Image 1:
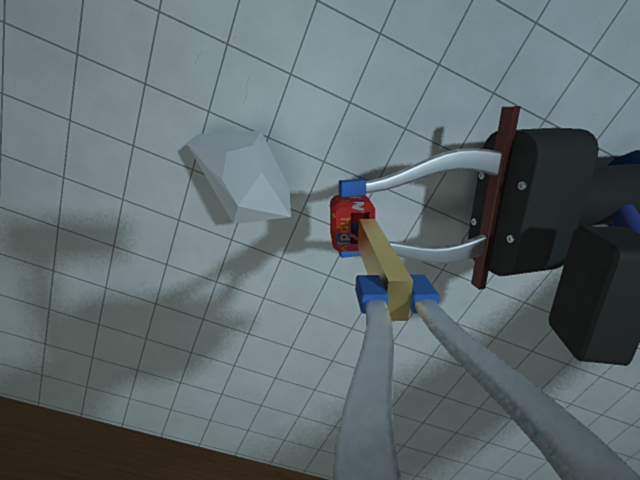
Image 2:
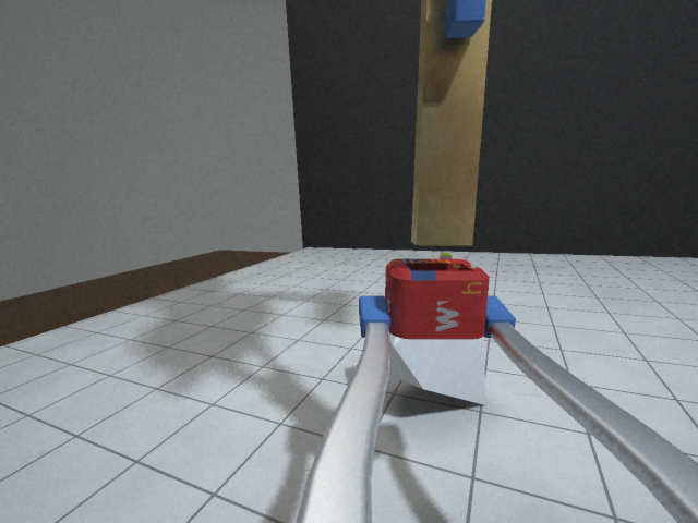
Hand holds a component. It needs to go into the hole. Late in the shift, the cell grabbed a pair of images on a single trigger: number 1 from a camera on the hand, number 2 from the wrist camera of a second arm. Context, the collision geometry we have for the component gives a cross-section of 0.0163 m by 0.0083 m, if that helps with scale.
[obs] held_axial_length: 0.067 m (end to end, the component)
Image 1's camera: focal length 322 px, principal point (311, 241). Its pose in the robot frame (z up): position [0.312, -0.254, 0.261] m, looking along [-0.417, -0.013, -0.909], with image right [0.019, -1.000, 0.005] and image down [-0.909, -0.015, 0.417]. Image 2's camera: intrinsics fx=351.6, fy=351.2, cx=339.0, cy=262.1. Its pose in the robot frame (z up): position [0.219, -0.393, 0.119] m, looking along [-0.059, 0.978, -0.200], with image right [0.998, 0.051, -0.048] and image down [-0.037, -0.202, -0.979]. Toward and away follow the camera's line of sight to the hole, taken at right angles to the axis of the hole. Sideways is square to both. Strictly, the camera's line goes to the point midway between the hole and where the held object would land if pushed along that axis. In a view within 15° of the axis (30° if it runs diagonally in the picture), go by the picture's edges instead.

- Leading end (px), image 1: (366, 233)
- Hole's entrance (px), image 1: (359, 228)
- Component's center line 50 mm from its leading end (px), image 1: (387, 277)
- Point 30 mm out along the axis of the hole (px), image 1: (369, 249)
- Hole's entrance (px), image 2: (437, 266)
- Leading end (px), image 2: (440, 243)
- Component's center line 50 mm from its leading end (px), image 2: (451, 63)
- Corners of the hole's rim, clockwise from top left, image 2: (405, 263), (461, 263), (473, 270), (411, 270)
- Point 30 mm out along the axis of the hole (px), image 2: (443, 168)
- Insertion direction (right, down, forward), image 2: [0.00, 0.98, 0.20]
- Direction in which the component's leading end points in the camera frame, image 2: [0.00, 0.98, 0.20]
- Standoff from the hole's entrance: 8 mm
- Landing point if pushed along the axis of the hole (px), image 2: (439, 268)
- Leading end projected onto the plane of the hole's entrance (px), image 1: (363, 228)
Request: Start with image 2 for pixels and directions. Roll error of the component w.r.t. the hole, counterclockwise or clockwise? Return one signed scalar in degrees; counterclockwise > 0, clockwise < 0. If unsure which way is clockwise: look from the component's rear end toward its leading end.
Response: -1.6
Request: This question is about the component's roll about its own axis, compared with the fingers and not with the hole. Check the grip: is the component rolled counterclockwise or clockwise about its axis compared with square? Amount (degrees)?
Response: 0.0°
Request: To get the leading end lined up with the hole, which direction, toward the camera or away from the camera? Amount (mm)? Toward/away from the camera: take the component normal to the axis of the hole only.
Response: Away, 2 mm
